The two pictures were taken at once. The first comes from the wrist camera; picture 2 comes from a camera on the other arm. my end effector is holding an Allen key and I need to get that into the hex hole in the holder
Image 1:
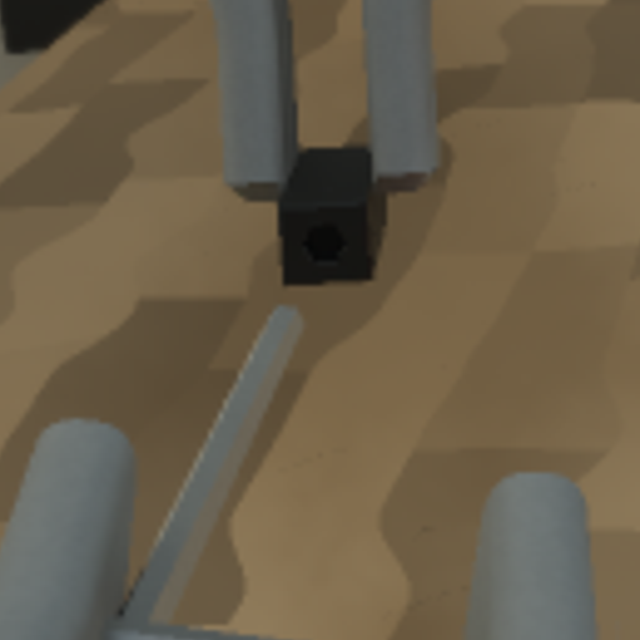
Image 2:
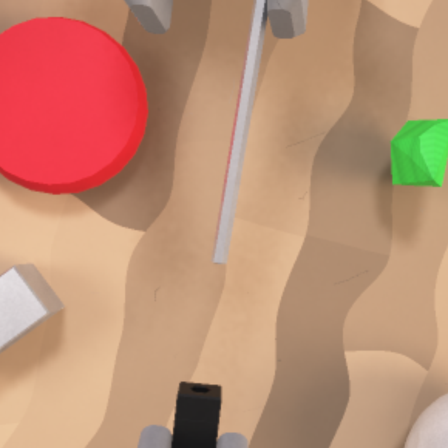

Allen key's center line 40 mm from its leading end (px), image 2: [252, 57]
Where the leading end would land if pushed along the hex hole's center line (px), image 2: [204, 390]
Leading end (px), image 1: [286, 321]
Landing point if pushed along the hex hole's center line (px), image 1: [315, 238]
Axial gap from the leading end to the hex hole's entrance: 25.5 mm

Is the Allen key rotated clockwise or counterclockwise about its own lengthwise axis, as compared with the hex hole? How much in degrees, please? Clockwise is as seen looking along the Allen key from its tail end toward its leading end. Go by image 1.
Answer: Can't tell exactly from this view: probably between 15° clockwise and 21° counterclockwise. A closer look or another angle would help.

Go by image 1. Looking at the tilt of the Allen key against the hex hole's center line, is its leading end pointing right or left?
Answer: Right
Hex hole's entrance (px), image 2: [200, 389]

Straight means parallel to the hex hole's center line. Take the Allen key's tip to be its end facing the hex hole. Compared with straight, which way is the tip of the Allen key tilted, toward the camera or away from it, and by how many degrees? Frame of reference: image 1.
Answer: Toward the camera, 2°

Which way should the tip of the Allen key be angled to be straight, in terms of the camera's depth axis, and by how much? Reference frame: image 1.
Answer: Away from the camera, 2°

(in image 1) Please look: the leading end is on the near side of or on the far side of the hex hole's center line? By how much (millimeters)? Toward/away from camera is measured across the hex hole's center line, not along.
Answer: Near side, 0.3 mm
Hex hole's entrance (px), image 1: [324, 244]
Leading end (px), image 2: [218, 263]
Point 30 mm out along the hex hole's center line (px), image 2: [217, 239]
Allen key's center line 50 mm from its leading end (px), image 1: [156, 591]

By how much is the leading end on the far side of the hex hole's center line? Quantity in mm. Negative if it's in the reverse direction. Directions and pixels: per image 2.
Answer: -0.6
